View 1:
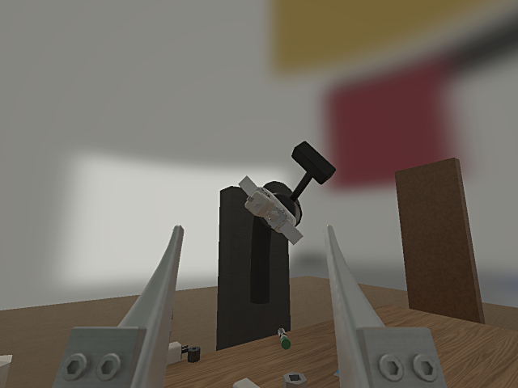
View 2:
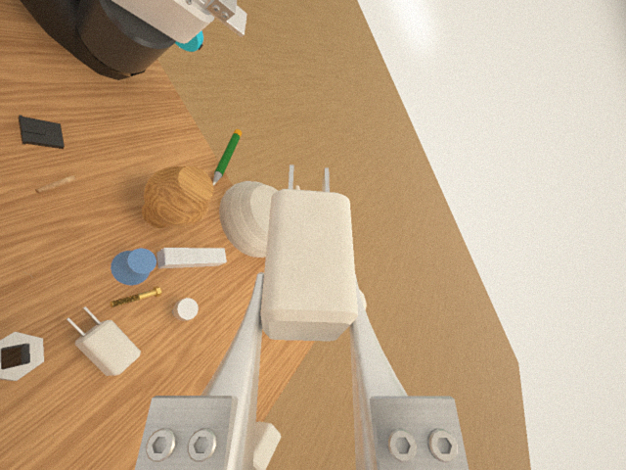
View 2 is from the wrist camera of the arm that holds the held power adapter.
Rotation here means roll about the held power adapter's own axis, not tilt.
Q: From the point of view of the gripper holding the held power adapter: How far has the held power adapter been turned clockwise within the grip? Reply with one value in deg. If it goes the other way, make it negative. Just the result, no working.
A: 7

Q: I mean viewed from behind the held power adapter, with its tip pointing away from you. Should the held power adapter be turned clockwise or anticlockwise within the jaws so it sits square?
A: anticlockwise

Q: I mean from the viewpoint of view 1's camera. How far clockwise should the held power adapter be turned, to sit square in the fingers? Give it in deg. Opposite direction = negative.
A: 7

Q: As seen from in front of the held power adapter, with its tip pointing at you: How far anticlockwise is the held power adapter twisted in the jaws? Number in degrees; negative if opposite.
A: 7

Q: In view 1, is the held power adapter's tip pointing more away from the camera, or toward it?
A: toward
